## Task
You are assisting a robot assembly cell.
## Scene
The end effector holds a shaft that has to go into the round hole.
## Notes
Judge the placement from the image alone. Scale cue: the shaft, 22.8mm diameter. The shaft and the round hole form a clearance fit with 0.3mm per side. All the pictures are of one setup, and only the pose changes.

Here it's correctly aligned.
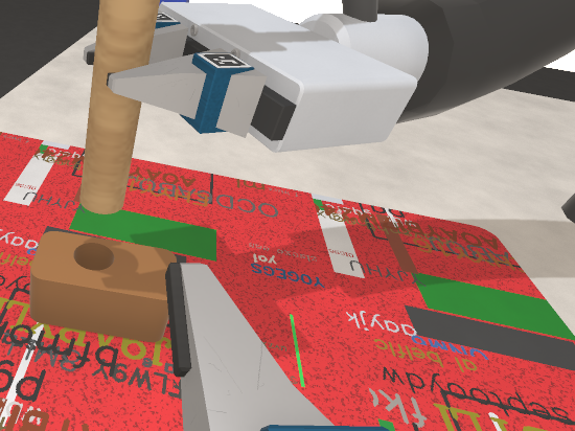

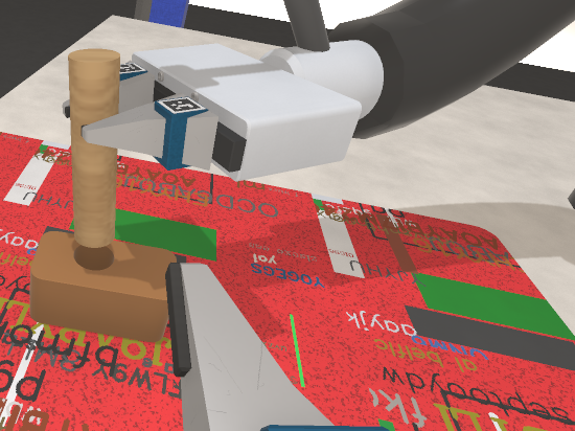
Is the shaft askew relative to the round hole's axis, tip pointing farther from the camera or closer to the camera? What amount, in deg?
3 degrees closer
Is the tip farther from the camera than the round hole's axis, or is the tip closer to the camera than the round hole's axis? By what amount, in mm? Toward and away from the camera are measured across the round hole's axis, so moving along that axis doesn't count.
4.2 mm farther
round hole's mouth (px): [94, 256]

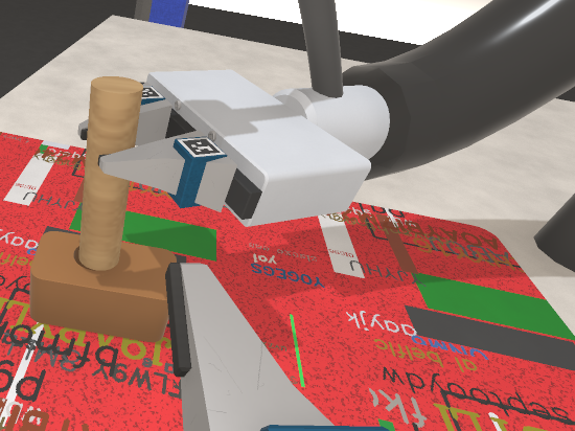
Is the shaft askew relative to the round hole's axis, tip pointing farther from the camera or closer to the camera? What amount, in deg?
3 degrees closer
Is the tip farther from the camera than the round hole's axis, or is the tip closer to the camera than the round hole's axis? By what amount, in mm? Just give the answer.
3.2 mm closer
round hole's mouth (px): [94, 256]

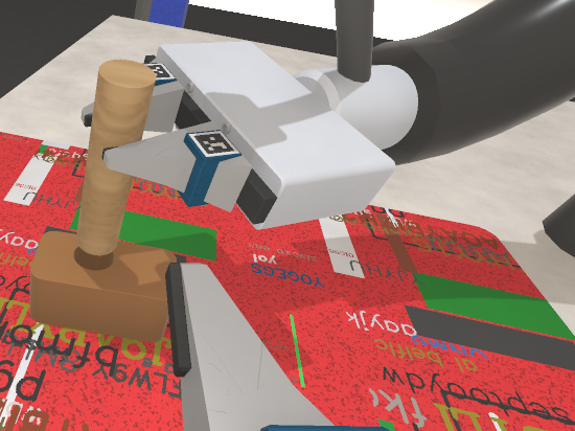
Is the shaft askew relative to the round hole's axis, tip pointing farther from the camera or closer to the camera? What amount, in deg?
7 degrees farther
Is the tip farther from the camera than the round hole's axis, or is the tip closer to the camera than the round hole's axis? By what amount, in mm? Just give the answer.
1.8 mm closer
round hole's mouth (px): [94, 256]

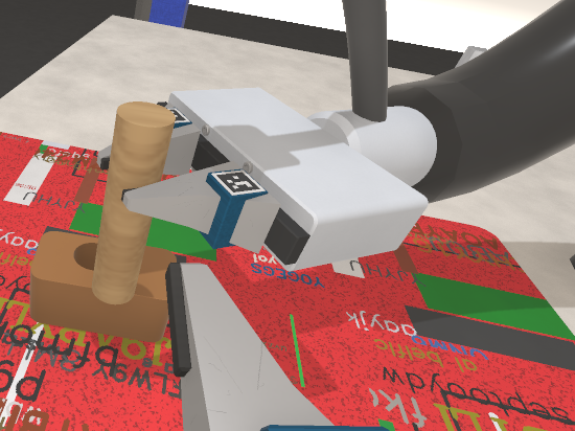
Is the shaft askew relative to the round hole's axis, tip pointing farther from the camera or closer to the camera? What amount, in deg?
0 degrees
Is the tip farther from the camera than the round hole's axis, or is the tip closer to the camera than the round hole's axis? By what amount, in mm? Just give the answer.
25.4 mm closer
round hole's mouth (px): [94, 256]

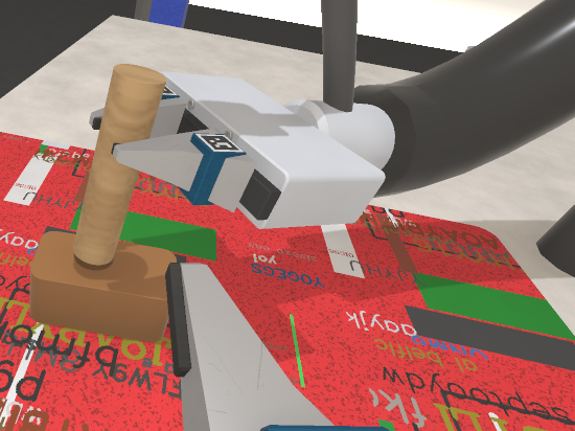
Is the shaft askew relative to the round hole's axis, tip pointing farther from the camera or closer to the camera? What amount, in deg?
3 degrees closer
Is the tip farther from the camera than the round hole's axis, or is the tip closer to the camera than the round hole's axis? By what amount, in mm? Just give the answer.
7.3 mm closer
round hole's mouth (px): [94, 256]

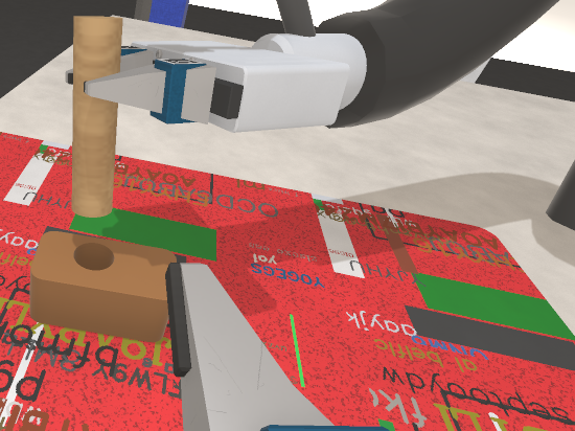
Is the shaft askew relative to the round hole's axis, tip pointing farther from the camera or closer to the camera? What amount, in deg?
11 degrees closer
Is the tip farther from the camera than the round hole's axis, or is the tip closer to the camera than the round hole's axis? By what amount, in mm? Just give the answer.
13.9 mm farther
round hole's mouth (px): [94, 256]

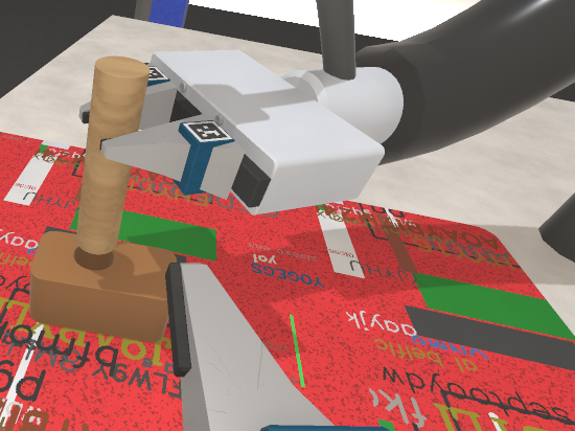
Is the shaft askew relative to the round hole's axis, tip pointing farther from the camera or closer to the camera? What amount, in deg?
2 degrees farther
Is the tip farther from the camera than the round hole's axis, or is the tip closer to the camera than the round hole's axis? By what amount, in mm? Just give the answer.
0.0 mm
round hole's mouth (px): [94, 256]
